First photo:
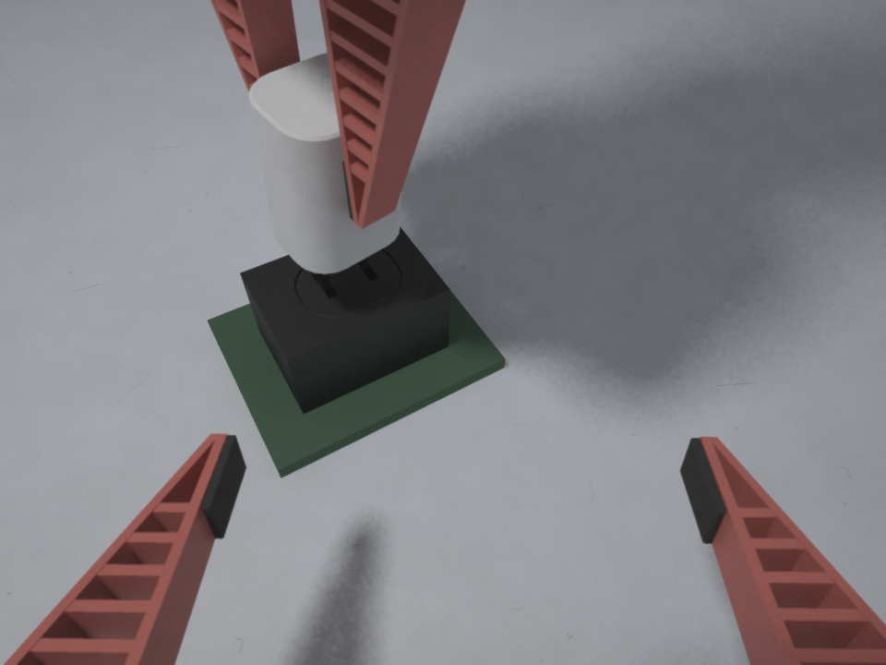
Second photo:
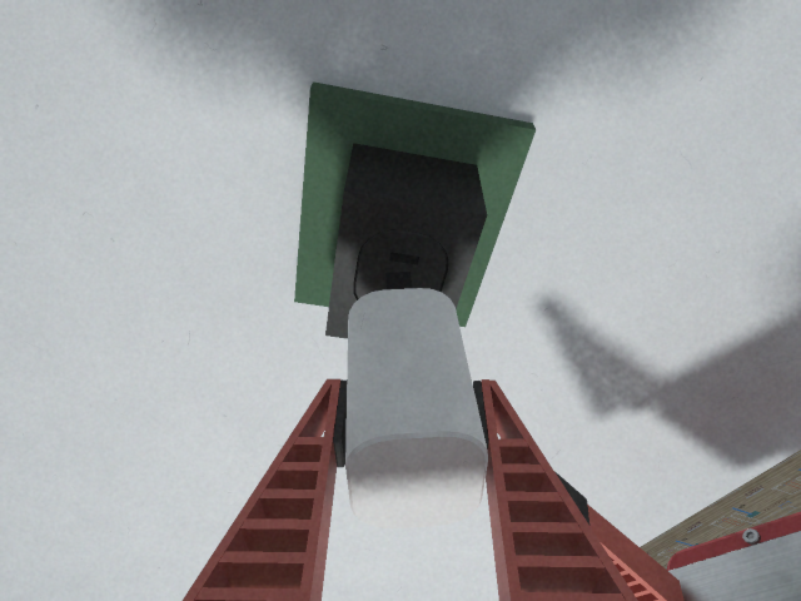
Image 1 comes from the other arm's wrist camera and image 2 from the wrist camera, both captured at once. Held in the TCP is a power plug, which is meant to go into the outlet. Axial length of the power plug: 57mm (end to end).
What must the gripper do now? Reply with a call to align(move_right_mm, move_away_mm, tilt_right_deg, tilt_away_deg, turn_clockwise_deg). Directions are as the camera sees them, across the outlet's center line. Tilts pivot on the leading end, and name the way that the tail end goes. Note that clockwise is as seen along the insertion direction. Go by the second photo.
align(0.3, -2.1, -5, 2, 11)
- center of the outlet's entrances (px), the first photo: [348, 279]
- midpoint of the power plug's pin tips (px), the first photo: [340, 272]
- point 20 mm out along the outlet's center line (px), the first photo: [340, 226]
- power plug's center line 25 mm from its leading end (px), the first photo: [335, 205]
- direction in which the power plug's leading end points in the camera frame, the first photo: [-0.09, 0.59, 0.80]
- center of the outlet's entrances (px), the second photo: [400, 277]
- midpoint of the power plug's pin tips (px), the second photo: [398, 293]
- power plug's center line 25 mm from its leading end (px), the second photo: [404, 361]
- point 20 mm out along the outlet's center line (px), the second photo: [398, 329]
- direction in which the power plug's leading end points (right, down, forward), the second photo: [-0.06, -0.61, 0.79]
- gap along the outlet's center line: 4.0 mm
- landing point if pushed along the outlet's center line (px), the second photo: [398, 283]
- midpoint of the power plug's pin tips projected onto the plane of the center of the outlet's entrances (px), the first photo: [341, 282]
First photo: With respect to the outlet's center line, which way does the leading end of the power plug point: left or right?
left
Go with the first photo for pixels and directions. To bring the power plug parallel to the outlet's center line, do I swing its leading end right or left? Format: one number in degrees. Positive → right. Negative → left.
+4
